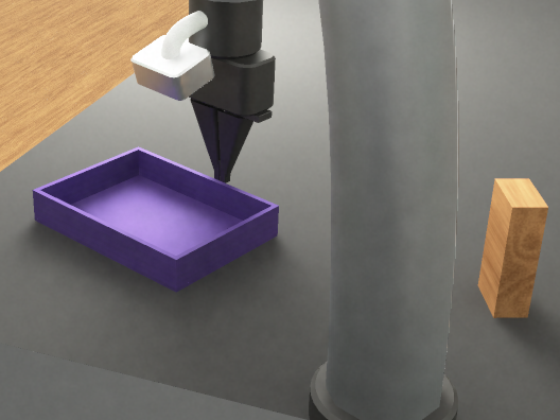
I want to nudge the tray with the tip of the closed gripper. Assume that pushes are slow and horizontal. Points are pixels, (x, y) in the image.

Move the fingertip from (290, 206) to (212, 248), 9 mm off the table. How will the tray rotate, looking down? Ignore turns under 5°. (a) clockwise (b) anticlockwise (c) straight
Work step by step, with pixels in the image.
In the image, it goes mostly left.
The center of mass is at (155, 219).
The push's line passes below the center of mass.
Pushing left, below the center of mass, turns it clockwise.
Answer: a
